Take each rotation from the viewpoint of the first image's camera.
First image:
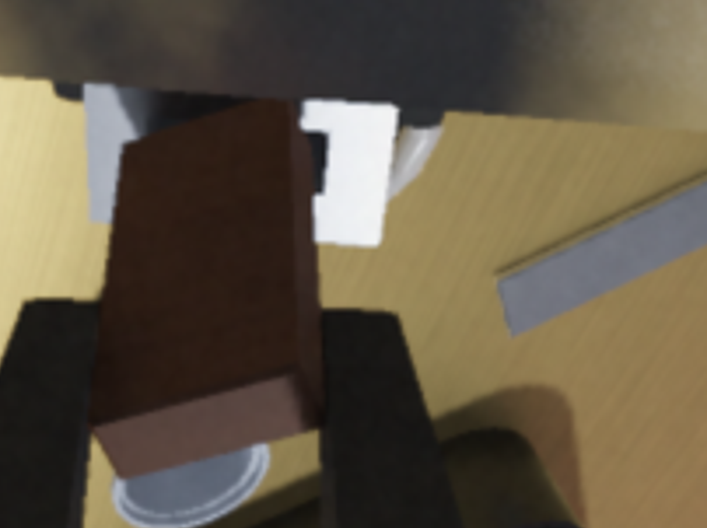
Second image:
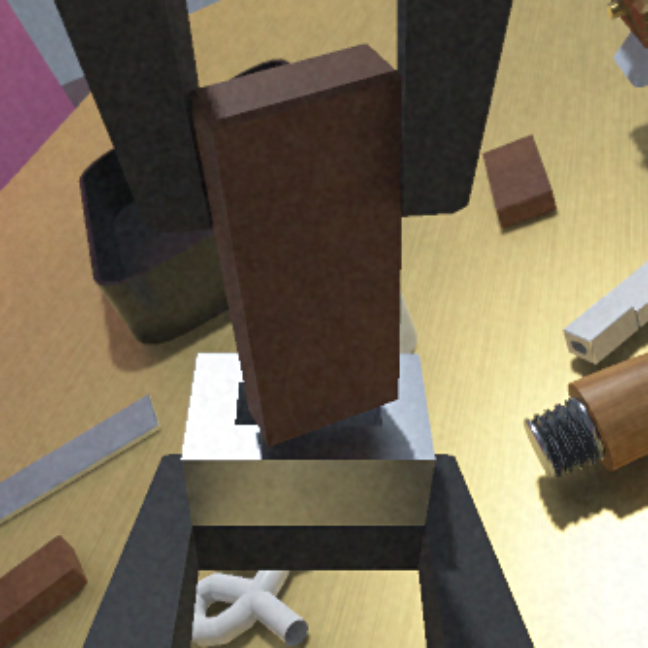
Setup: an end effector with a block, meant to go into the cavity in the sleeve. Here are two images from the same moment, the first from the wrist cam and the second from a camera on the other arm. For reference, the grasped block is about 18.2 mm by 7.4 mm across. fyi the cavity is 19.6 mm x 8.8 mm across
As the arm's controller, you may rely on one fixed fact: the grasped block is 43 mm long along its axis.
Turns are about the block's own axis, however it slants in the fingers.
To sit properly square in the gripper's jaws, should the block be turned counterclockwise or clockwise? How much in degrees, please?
clockwise, 22.4 degrees
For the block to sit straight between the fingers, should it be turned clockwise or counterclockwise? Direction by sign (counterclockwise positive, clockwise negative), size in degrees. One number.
-22.4
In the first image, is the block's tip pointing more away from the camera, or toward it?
away
